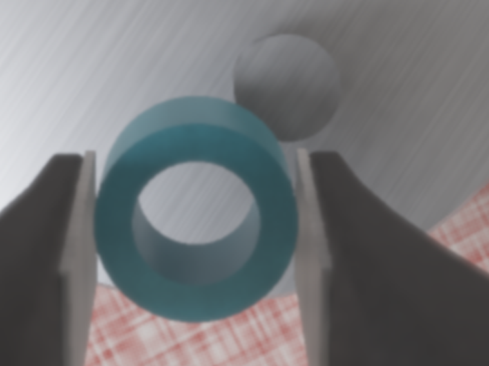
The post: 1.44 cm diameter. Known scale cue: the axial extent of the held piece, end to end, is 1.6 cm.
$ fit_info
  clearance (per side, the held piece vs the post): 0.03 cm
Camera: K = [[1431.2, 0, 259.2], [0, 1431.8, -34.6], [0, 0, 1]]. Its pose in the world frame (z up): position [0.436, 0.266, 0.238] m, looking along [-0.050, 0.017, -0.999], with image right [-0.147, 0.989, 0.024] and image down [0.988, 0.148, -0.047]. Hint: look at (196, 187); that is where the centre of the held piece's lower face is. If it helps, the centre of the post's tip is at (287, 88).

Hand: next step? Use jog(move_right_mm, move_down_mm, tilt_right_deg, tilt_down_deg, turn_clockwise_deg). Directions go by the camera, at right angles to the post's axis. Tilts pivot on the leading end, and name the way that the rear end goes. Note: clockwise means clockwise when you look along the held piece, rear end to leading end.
jog(12.0, -12.5, -1, -10, 0)
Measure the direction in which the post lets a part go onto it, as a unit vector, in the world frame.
[0.00, 0.00, -1.00]
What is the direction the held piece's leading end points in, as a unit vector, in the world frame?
[-0.16, -0.04, -0.99]
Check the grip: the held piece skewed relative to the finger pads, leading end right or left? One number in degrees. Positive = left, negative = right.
0
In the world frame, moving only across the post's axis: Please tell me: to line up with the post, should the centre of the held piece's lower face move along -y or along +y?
+y
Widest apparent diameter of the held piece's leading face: 188 px
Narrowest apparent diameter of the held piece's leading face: 182 px
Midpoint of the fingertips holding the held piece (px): (196, 214)
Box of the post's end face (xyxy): [233, 34, 340, 142]
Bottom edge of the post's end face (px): (287, 142)
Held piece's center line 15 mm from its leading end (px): (196, 222)
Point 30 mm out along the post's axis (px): (298, 98)
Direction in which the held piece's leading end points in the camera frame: [-0.04, -0.12, 0.99]
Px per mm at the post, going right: 7.5
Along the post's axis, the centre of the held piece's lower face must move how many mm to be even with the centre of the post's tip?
Unclear when looking along the axis: about 0 to 17 mm. A side view would settle it.
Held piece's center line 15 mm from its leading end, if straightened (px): (193, 201)
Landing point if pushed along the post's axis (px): (197, 182)
